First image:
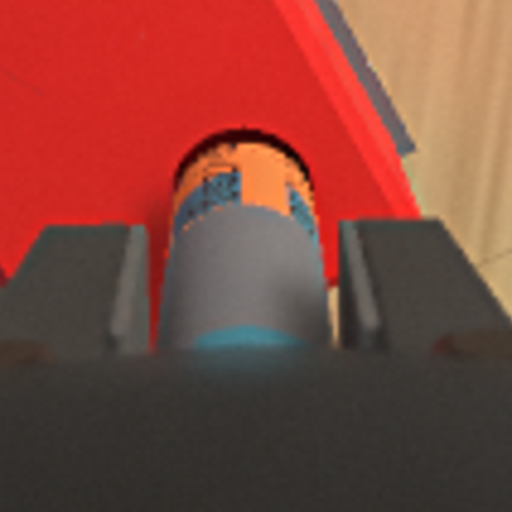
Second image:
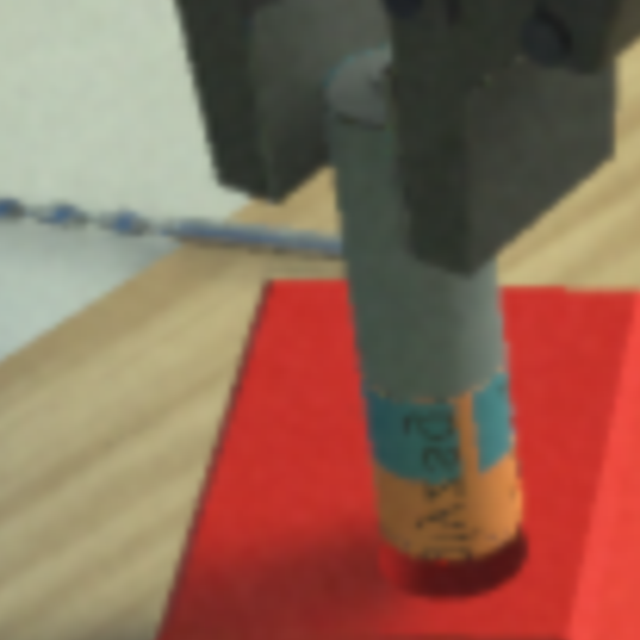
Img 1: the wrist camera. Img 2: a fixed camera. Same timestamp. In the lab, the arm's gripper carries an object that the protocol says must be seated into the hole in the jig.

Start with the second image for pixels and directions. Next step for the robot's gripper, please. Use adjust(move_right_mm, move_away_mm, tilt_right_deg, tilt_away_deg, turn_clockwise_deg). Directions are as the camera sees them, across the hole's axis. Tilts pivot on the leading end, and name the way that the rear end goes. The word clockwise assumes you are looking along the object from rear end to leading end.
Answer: adjust(-0.1, 0.0, 0, 0, 0)
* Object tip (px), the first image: (243, 208)
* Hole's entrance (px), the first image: (242, 196)
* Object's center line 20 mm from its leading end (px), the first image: (244, 279)
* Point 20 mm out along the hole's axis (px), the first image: (243, 264)
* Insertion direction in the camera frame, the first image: [-0.02, -0.25, 0.97]
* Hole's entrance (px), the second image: (453, 552)
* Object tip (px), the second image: (451, 518)
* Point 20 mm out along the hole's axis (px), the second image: (434, 389)
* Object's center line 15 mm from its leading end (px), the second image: (436, 395)
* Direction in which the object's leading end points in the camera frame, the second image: [0.03, 0.70, 0.72]
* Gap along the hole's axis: 0.4 cm
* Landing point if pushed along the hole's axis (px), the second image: (455, 552)
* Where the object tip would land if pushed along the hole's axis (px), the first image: (243, 195)
